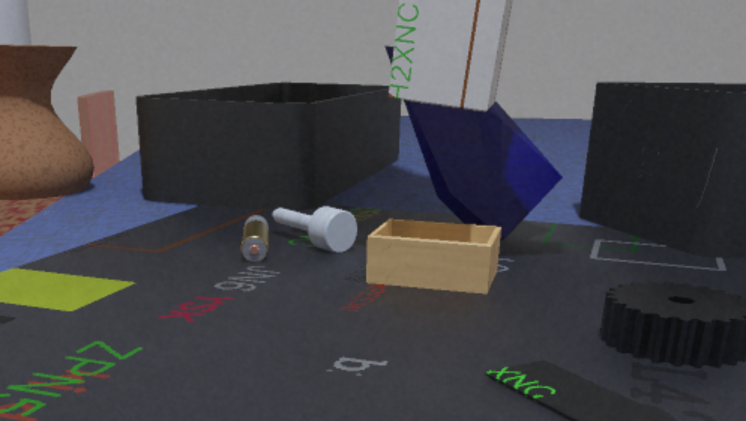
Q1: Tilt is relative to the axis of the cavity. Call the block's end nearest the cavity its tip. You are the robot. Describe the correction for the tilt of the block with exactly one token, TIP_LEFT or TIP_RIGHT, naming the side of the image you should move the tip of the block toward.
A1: TIP_RIGHT
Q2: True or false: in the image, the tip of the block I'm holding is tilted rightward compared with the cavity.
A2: False
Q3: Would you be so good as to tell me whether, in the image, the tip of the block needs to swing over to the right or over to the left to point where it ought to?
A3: It needs to swing 5° over to the right.
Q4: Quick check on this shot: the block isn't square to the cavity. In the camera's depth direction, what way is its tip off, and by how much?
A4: Away from the camera, 5°
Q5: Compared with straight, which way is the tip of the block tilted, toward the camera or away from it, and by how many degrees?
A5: Away from the camera, 5°
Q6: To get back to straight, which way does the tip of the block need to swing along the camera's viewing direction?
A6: Toward the camera
